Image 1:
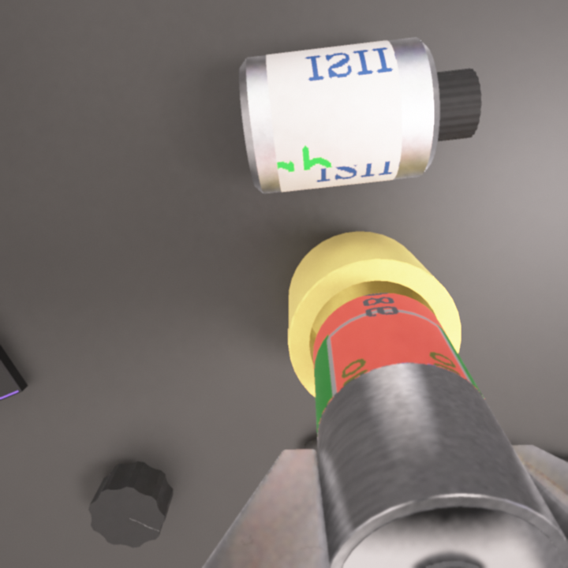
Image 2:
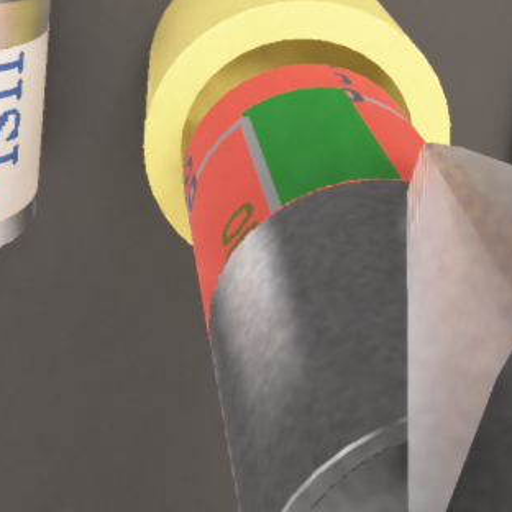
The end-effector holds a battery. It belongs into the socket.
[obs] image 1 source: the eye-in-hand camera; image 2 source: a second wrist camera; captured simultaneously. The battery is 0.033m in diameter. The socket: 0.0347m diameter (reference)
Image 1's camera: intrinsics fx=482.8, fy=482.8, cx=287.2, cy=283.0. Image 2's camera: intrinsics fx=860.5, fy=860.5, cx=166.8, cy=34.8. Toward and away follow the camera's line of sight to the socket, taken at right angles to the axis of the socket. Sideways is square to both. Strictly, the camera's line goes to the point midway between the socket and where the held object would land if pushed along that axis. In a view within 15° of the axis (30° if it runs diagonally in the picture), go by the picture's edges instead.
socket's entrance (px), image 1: (374, 342)
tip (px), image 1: (379, 352)
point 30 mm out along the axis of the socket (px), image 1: (399, 405)
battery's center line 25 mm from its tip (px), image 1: (397, 416)
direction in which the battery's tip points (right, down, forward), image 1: [0.02, -0.39, 0.92]
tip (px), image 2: (299, 171)
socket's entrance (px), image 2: (297, 148)
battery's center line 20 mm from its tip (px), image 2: (335, 254)
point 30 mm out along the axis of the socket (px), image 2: (333, 261)
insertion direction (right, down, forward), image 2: [0.00, -0.31, 0.95]
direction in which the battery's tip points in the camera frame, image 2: [-0.07, -0.34, 0.94]
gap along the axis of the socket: 7 mm
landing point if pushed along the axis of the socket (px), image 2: (292, 148)
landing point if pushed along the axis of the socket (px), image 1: (374, 340)
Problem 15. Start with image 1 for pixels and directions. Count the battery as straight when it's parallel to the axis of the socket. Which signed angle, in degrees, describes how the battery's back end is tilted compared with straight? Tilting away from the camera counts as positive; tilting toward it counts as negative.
+3.8°
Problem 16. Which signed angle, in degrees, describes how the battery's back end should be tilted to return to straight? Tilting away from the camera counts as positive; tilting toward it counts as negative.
-3.8°
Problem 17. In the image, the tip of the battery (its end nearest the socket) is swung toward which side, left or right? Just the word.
right
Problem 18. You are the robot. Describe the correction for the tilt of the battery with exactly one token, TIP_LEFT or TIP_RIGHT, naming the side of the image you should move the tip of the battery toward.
TIP_LEFT
